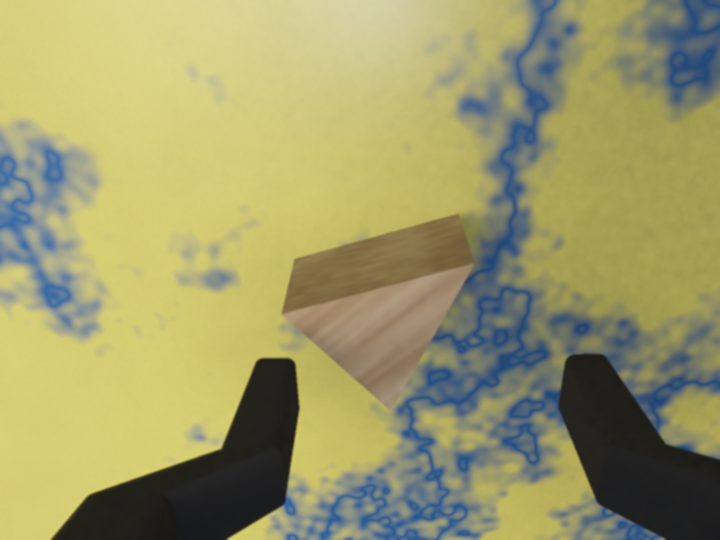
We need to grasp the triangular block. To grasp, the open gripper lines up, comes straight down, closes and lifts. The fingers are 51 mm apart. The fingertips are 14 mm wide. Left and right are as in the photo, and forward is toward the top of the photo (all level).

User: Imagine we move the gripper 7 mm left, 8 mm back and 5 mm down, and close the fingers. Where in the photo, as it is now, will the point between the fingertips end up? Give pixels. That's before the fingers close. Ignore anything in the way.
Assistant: [390, 400]

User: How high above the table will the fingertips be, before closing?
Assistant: 33 mm

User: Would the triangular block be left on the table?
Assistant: Yes

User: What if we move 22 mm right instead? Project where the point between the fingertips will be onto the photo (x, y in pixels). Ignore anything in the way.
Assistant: [540, 386]

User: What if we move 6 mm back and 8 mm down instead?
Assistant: [424, 382]

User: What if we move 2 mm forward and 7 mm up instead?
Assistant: [432, 398]

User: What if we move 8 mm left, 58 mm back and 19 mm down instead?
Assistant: [381, 513]

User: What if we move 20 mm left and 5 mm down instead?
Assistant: [329, 368]

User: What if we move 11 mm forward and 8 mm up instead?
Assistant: [435, 361]

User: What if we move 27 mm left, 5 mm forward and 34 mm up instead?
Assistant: [264, 508]
